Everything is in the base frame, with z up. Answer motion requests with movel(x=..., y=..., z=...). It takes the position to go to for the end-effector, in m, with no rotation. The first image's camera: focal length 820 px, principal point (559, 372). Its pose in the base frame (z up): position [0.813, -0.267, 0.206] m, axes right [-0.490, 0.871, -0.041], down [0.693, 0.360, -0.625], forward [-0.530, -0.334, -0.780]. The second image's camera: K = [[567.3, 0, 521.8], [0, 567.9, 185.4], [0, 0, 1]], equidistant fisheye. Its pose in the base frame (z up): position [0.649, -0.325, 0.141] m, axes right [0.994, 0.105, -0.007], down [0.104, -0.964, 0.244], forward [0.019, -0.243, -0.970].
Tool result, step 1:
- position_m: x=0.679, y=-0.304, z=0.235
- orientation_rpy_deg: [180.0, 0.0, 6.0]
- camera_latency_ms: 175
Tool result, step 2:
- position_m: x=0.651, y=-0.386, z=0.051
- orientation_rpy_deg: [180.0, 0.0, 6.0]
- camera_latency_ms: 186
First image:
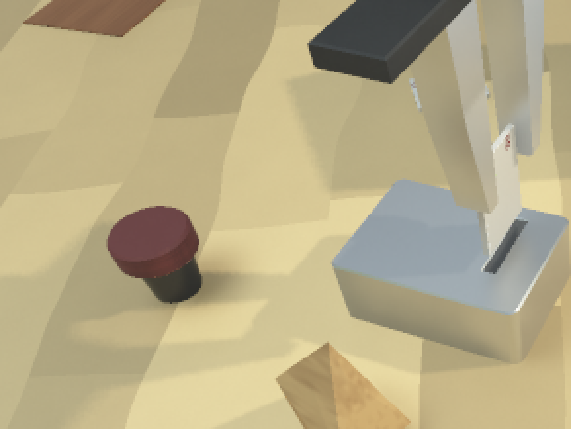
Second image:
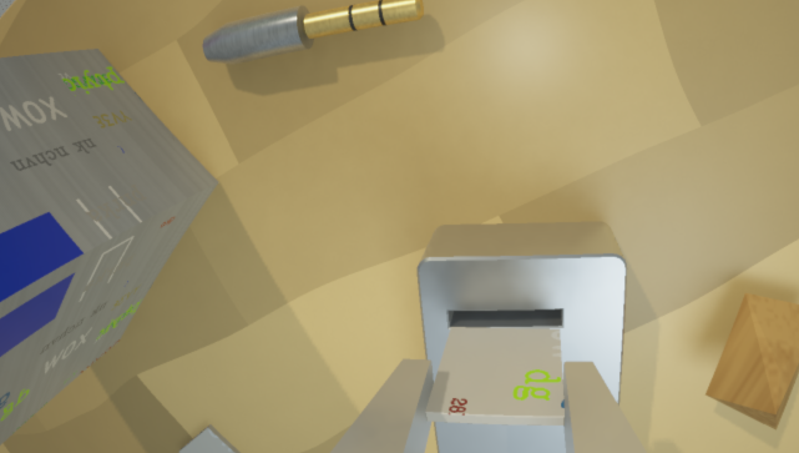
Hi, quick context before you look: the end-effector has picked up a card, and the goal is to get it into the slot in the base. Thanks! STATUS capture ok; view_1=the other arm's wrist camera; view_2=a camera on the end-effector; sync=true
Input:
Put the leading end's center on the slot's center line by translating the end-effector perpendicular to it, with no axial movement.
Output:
movel(x=0.651, y=-0.386, z=0.051)
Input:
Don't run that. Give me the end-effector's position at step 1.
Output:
x=0.679, y=-0.304, z=0.235
